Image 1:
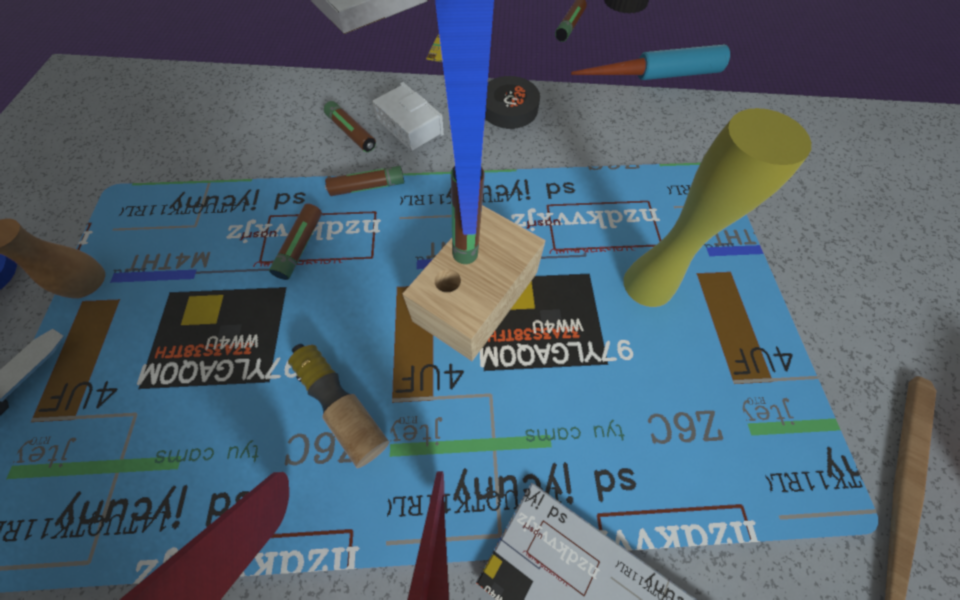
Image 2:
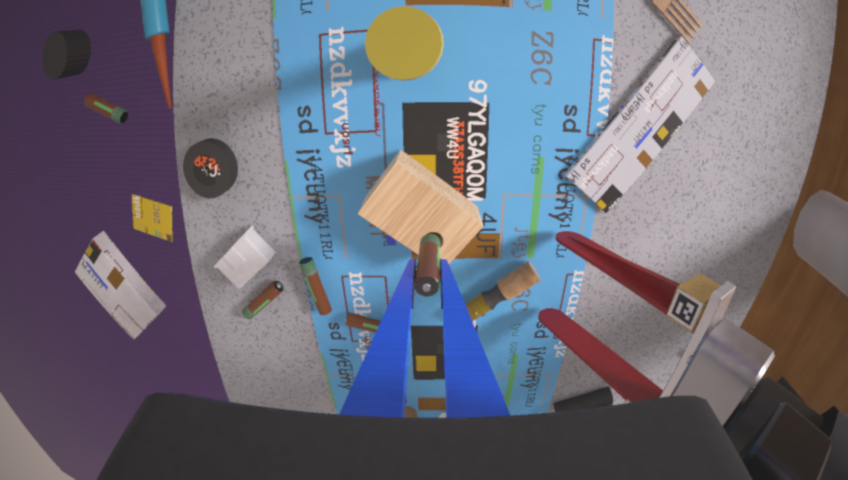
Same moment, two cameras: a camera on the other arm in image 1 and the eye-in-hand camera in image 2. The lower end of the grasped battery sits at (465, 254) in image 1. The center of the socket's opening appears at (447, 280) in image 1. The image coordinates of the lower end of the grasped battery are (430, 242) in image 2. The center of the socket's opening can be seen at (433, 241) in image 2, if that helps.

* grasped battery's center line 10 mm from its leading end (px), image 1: (465, 239)
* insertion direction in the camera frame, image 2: [0.00, -0.45, 0.89]
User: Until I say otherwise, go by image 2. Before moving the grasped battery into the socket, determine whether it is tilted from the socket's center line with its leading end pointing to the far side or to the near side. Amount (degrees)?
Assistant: far side, 3 deg
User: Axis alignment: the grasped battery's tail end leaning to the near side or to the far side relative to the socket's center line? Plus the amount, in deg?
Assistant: near side, 3 deg
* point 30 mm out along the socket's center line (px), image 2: (433, 268)
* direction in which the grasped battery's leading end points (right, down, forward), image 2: [0.02, -0.41, 0.91]
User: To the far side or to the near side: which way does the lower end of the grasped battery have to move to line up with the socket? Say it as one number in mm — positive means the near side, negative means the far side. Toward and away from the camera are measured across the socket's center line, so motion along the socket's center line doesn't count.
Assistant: -8.3
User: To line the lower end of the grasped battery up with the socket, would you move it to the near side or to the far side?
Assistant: far side
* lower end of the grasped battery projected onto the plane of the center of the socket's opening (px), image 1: (466, 276)
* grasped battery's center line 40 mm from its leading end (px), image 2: (427, 281)
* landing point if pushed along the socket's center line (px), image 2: (430, 227)
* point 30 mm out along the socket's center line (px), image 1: (442, 242)
